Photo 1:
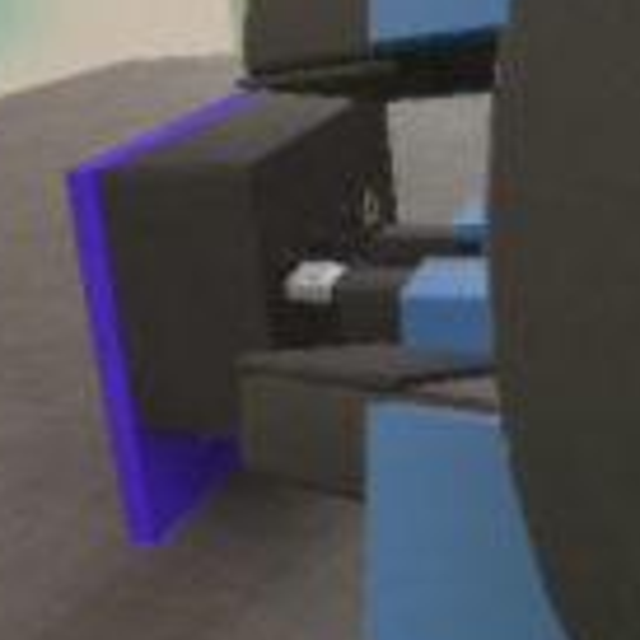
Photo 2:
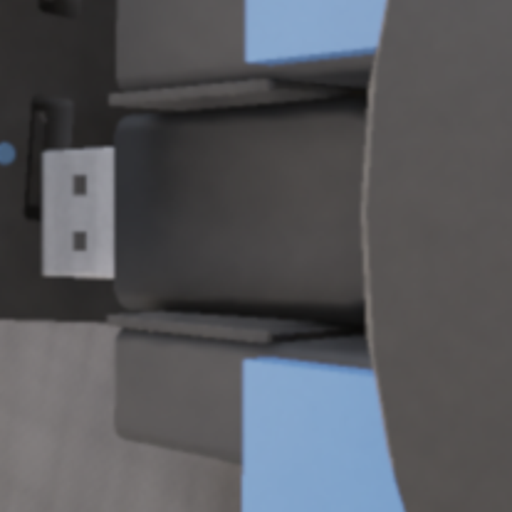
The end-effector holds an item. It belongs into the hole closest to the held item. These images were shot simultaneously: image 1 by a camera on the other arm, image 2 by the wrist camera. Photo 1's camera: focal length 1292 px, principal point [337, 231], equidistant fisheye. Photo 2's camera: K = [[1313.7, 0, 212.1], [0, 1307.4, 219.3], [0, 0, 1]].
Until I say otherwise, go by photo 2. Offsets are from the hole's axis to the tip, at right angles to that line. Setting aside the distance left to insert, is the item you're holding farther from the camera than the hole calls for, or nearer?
Nearer

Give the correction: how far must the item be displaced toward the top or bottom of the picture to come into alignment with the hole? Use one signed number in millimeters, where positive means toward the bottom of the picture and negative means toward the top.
-5.4 mm

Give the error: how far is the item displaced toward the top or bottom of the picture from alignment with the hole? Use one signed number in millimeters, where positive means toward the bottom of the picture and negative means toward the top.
+5.4 mm

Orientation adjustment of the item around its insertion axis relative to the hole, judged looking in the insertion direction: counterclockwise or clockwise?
clockwise

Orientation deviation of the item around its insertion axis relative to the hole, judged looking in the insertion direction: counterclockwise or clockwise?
counterclockwise

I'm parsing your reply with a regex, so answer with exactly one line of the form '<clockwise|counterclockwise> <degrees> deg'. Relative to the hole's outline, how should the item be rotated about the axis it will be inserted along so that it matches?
clockwise 4 deg

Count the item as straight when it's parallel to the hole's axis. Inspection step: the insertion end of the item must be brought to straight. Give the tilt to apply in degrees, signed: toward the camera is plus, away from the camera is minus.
-4°
